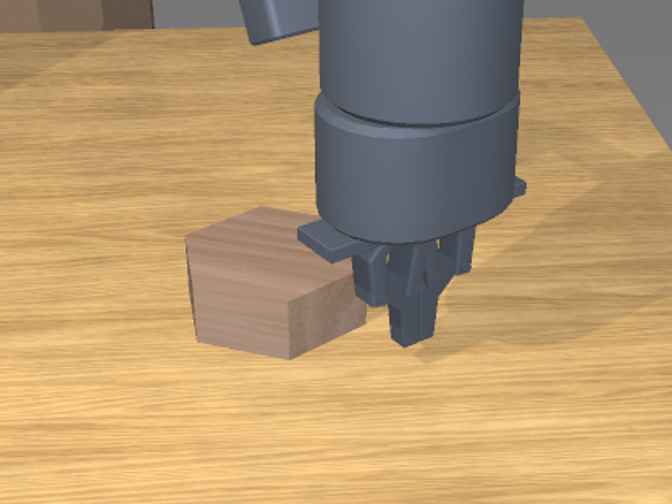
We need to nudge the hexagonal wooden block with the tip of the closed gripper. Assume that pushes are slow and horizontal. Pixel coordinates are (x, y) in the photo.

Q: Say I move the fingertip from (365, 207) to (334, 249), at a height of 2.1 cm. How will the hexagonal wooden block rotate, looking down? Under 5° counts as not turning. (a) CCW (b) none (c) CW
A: c

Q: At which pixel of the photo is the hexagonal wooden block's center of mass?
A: (274, 279)

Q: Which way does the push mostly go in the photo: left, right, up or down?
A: down
